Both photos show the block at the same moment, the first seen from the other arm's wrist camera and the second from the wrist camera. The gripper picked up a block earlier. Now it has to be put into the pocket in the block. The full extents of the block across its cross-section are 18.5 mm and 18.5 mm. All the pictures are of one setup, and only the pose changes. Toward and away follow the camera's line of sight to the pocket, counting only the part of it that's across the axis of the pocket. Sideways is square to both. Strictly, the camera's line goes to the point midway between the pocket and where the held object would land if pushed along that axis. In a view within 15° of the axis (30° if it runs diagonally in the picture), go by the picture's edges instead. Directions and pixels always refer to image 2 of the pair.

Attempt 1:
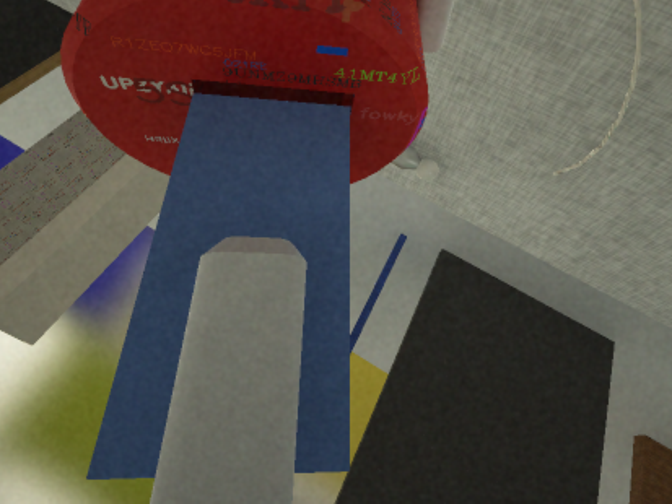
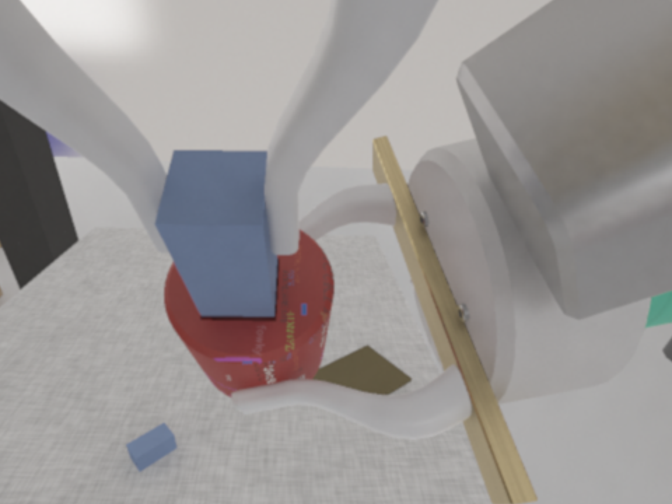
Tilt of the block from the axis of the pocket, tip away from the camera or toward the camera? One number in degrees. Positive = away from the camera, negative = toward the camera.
0

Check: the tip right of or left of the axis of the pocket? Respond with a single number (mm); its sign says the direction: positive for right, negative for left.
0.0

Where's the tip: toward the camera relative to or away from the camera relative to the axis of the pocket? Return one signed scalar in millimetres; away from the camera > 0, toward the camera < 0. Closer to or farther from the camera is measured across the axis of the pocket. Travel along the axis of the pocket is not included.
0.0

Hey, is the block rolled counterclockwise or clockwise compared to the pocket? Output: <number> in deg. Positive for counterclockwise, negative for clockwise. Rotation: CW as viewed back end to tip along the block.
0

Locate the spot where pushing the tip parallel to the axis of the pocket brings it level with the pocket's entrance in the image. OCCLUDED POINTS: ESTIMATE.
(241, 287)

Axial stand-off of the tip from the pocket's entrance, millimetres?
1.5 mm

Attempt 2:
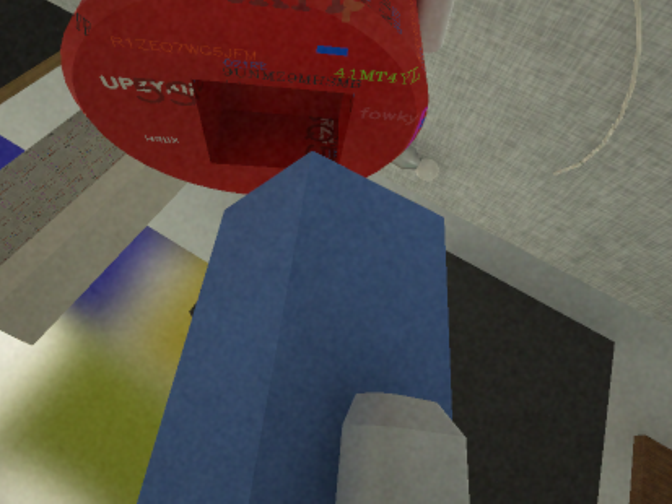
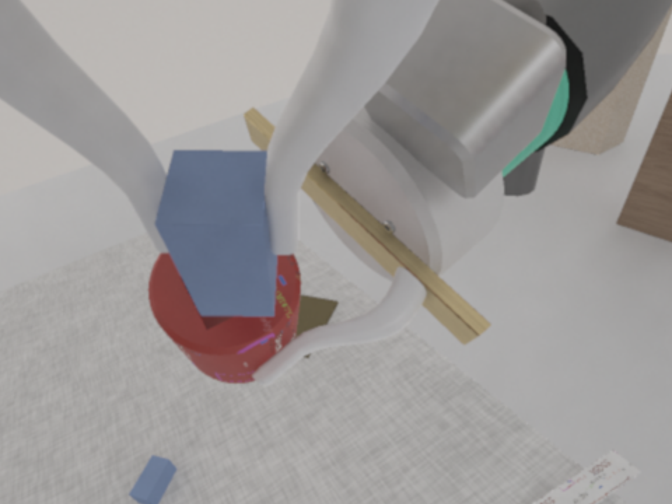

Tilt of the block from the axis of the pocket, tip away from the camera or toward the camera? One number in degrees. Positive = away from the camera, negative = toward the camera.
-6

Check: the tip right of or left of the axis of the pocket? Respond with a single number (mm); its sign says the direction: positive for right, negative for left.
4.9

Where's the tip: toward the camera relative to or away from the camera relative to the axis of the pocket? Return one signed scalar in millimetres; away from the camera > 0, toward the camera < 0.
-7.0

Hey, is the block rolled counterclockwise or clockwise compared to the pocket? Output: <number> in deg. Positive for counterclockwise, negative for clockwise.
-31

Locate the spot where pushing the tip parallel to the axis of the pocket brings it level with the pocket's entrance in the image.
(245, 304)

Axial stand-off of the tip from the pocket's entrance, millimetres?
13.1 mm

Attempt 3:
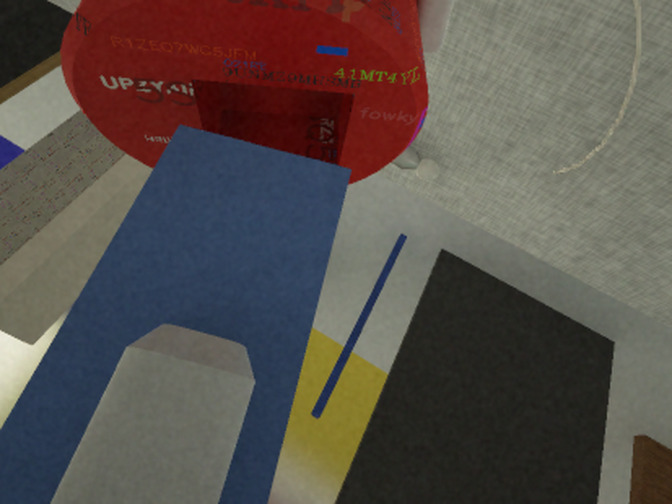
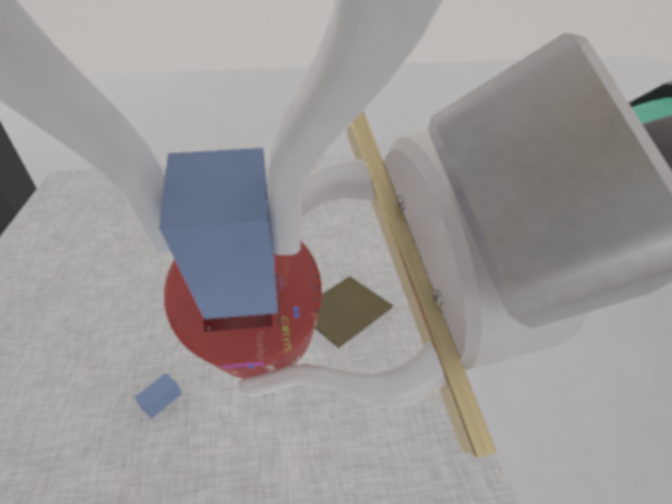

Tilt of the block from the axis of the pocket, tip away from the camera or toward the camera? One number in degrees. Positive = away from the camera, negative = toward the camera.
-11

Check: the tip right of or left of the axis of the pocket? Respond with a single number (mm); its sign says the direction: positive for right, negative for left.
2.3

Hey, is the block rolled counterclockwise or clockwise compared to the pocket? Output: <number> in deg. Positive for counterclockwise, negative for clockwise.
0

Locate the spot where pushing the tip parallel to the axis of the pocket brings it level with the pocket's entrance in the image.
(245, 295)

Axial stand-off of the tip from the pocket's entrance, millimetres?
9.9 mm

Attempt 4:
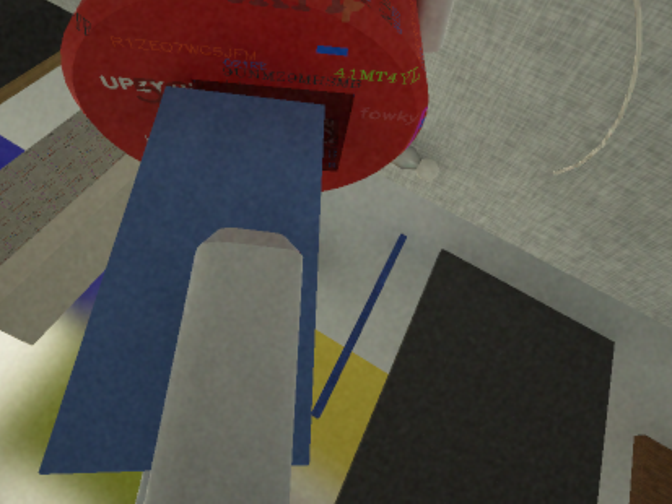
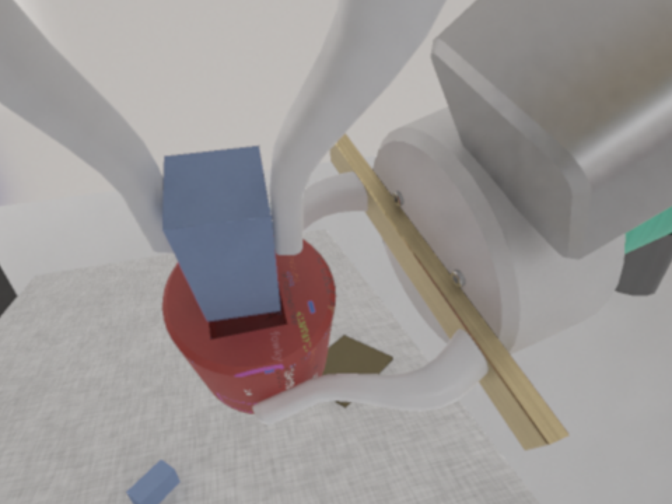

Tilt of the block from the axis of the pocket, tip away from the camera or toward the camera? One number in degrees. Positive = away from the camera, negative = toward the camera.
0

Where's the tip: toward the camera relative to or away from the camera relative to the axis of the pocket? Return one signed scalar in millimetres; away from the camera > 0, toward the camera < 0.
3.6

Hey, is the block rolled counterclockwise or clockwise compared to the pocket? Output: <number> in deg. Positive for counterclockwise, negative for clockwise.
-3

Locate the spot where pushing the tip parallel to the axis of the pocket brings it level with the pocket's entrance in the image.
(241, 287)

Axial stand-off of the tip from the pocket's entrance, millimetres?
1.2 mm

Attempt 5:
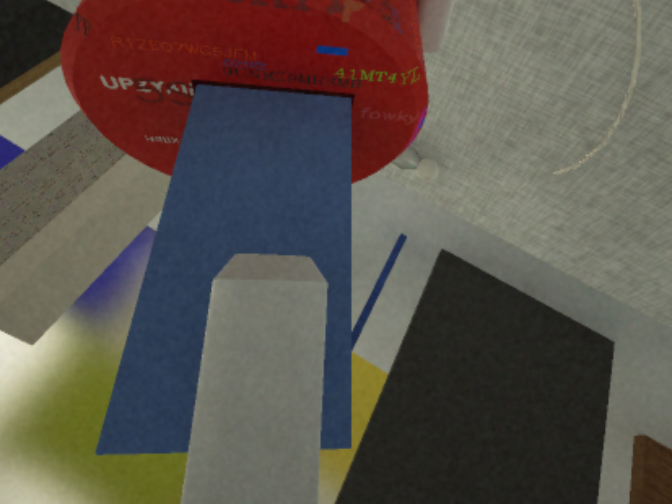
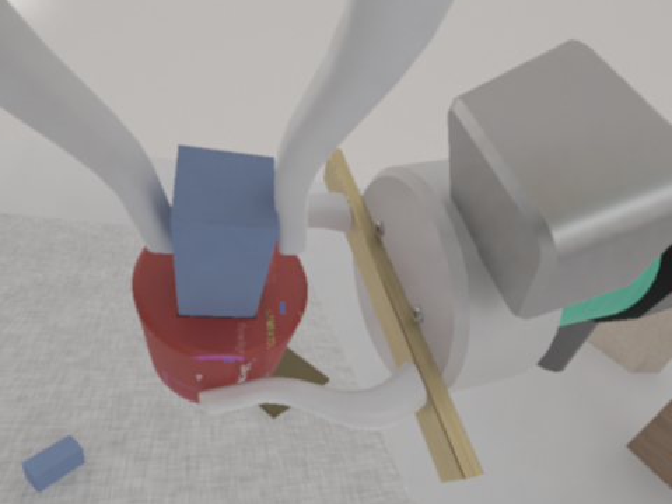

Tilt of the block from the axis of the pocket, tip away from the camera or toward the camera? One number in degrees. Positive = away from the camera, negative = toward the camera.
0

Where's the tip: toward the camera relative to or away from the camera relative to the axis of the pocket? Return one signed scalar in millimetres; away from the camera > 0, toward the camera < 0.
-0.1

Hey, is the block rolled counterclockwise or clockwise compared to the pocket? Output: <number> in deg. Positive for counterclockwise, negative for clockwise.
0

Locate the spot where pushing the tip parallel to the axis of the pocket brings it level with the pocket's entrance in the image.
(218, 285)

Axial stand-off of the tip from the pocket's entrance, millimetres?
0.2 mm

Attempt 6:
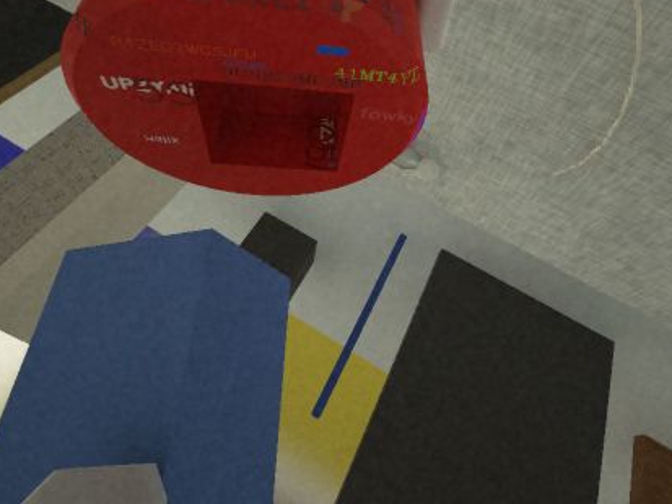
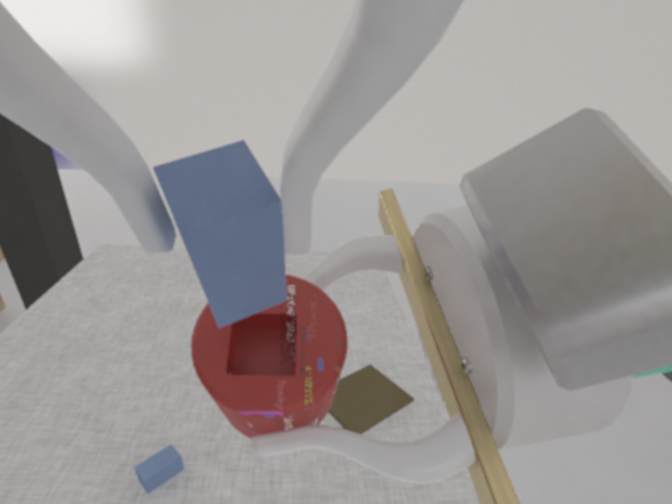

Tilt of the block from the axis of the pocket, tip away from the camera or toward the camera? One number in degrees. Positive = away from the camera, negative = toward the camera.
0

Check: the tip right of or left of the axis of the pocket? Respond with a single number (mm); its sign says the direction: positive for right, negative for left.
-2.6

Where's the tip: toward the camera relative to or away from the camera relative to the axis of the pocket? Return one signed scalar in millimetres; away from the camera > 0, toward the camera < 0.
9.7

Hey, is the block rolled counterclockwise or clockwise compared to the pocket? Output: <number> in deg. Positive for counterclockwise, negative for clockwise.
26

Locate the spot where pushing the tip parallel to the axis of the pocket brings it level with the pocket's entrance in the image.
(247, 316)

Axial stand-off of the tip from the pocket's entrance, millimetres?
17.2 mm
